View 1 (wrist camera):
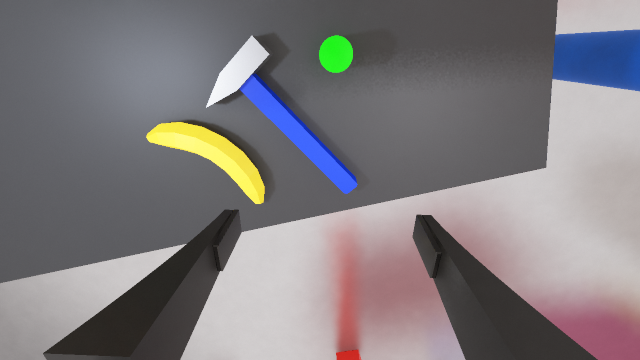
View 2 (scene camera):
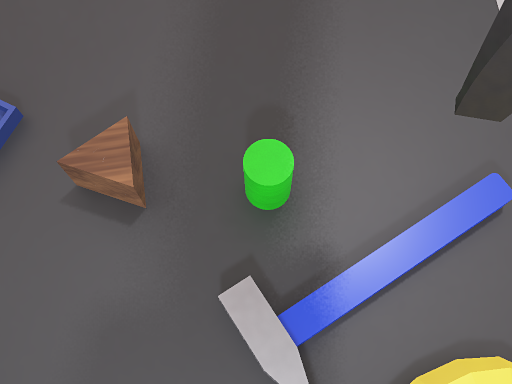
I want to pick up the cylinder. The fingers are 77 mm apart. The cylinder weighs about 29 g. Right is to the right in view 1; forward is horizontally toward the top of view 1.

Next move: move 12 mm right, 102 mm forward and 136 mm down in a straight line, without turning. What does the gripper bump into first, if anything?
Nothing
